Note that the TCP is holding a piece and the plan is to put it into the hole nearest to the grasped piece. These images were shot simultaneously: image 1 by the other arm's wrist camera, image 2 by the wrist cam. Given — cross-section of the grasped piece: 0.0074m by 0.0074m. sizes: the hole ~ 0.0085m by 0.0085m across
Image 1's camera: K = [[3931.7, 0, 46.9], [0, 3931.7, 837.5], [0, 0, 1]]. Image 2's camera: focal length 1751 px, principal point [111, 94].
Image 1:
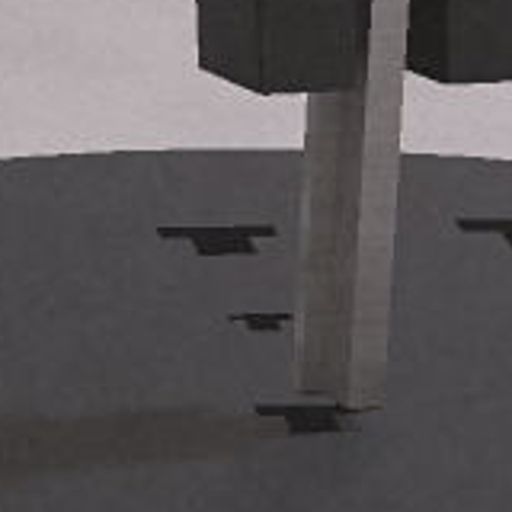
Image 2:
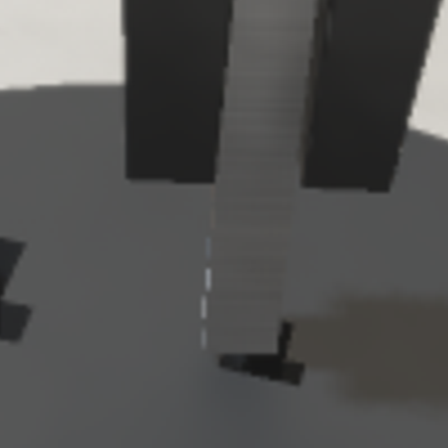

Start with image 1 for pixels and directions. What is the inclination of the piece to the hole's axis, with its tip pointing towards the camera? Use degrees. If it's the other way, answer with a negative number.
0
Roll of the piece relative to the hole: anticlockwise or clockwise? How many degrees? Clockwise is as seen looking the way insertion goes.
anticlockwise, 14°
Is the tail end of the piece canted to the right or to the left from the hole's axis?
right
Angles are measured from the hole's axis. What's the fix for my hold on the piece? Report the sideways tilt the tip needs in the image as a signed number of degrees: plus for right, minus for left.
2°
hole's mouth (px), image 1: [310, 418]
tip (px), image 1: [348, 400]
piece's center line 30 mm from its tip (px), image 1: [369, 39]
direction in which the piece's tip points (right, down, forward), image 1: [-0.03, 0.93, 0.37]
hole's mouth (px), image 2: [266, 347]
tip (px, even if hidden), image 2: [238, 329]
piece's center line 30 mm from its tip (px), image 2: [259, 100]
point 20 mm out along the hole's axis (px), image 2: [288, 202]
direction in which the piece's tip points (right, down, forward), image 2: [-0.02, 0.78, 0.62]
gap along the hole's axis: 1.5 mm
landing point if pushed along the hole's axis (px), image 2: [236, 340]
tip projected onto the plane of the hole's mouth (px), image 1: [348, 417]
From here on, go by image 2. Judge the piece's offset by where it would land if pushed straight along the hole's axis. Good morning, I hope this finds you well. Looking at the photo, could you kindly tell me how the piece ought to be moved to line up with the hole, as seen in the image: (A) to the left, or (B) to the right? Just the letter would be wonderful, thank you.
B
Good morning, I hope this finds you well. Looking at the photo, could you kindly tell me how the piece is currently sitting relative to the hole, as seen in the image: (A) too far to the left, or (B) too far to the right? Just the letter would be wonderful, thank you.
A
